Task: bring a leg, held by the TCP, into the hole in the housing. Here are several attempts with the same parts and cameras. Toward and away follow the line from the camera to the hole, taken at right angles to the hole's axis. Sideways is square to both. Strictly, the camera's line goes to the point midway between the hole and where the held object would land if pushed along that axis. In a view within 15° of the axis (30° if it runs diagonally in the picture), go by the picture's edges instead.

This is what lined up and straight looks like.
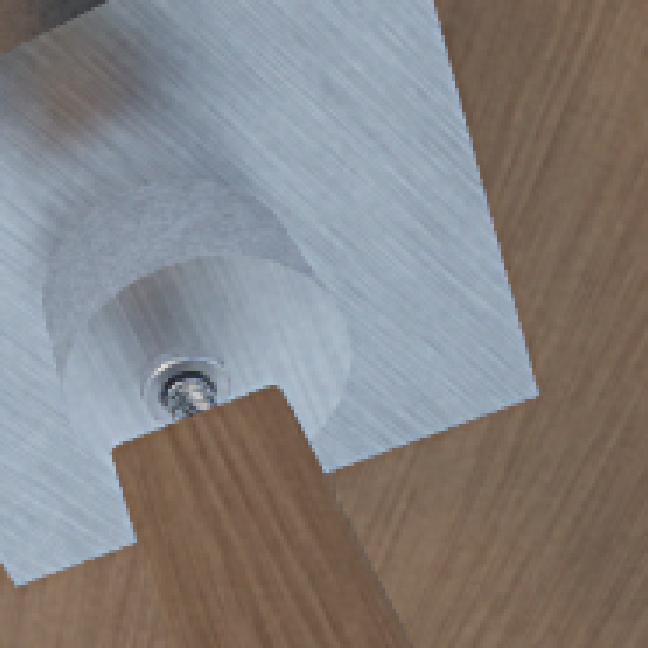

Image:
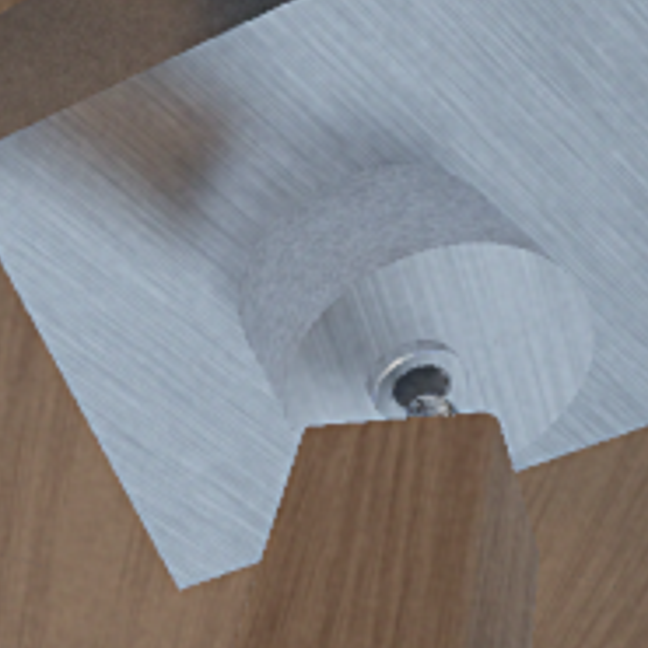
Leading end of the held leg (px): (434, 413)
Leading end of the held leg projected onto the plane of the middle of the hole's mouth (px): (426, 401)

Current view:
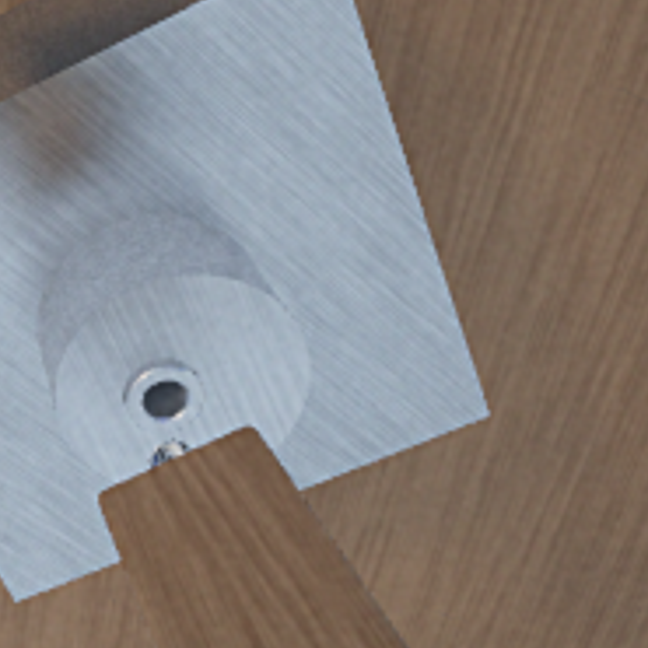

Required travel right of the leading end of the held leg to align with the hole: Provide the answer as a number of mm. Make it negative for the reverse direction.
+3.2

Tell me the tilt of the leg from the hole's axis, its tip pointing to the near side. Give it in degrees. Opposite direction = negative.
-4.9
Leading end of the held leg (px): (170, 458)
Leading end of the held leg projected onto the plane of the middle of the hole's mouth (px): (147, 400)
